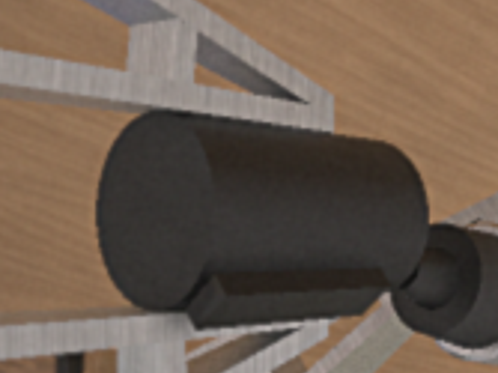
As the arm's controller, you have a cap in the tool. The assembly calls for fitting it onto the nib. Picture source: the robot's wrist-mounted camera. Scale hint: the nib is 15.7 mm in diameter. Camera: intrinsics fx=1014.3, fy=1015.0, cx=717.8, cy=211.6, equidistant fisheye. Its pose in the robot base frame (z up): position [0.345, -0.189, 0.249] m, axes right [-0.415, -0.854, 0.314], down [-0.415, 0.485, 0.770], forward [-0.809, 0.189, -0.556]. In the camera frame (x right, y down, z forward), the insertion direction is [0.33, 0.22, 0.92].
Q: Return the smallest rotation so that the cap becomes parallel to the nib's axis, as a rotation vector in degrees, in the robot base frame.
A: [1, 10, -6]

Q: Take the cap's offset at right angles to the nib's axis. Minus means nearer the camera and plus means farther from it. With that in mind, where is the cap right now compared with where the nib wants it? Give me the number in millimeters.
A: +3.6 mm

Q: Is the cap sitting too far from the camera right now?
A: Yes

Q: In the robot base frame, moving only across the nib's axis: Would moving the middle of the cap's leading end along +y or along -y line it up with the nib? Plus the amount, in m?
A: 0.0004 m +y

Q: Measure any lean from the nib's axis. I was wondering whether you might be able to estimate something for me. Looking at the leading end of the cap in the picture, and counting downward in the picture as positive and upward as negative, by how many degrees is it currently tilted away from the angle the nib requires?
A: -11°

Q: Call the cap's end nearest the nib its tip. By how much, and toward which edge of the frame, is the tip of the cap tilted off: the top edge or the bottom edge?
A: 11° toward the top edge

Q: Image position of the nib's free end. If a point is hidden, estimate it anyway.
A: (402, 269)

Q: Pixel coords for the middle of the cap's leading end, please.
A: (368, 217)

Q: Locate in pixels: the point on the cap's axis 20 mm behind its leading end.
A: (245, 213)

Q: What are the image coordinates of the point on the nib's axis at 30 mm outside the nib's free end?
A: (220, 213)

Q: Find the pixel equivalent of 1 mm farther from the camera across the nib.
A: 6.6

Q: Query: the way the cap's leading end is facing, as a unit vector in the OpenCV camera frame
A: [0.34, 0.02, 0.94]

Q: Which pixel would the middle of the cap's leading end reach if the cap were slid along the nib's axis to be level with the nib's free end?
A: (392, 226)
